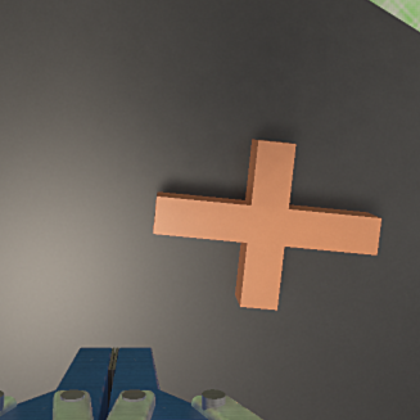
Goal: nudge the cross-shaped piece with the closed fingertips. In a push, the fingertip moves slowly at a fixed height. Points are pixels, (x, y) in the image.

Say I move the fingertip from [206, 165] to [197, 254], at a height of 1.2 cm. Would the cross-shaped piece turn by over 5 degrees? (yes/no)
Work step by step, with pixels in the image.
In the image, it goes mostly down.
The center of mass is at [264, 222].
The push's line passes left of the center of mass.
Pushing down, left of the center of mass, turns it counterclockwise.
Answer: yes
